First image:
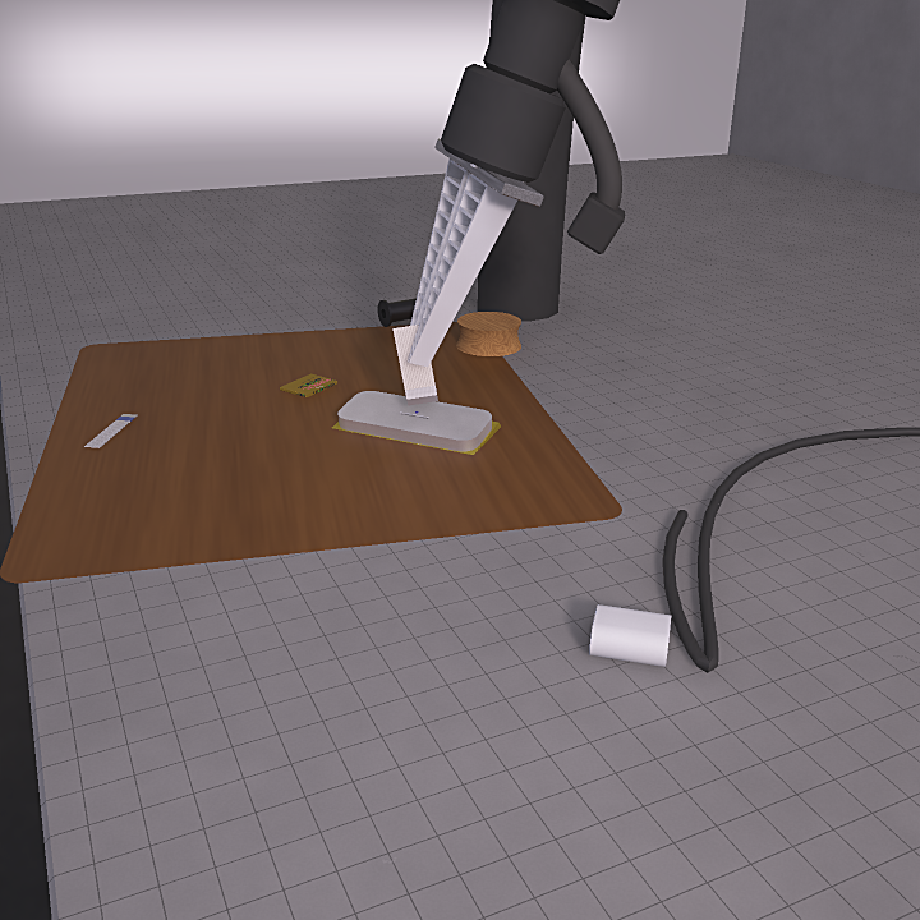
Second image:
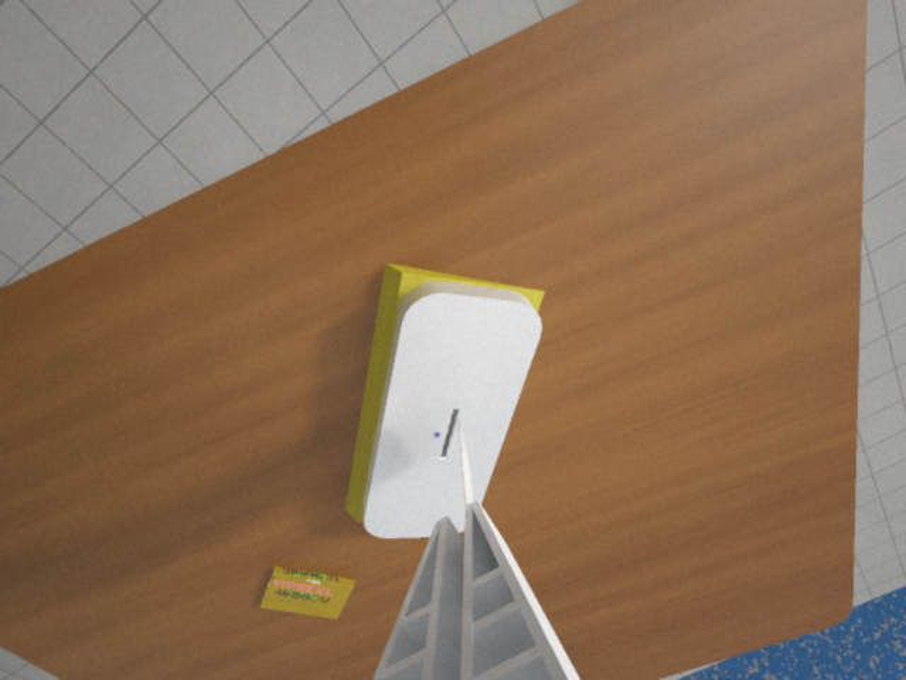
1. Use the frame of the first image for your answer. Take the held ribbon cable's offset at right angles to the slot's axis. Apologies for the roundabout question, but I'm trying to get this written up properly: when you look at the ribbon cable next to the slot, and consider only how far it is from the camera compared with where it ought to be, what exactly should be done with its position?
Move it farther from the camera
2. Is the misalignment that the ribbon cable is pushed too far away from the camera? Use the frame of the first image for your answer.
No
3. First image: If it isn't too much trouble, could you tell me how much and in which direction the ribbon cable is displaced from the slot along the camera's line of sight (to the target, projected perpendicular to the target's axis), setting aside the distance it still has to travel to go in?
3.5 mm toward the camera
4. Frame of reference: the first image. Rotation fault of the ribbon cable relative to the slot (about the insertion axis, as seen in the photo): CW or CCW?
CCW
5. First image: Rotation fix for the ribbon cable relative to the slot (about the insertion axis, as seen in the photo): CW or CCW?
CW
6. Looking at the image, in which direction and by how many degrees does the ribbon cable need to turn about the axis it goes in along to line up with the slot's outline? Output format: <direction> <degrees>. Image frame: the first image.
clockwise 23
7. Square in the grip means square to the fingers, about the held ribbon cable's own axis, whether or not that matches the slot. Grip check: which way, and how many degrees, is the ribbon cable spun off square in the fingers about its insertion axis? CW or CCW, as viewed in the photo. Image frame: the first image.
CW 19°
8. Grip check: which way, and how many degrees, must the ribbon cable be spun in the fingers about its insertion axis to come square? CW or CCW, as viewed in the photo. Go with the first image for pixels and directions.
CCW 19°
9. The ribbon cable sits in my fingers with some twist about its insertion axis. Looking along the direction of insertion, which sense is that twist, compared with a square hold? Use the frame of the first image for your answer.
Clockwise
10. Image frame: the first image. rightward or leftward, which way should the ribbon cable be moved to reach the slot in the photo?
leftward
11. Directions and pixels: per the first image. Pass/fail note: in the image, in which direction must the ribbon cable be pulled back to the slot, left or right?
Left
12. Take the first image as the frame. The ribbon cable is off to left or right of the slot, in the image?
Right
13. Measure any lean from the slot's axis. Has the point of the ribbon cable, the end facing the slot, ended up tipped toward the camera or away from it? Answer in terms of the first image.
Toward the camera
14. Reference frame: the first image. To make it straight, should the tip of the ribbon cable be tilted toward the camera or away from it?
The tip should be tilted 10° away from the camera.
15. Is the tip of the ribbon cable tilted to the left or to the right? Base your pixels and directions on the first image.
The tip is tilted to the right.
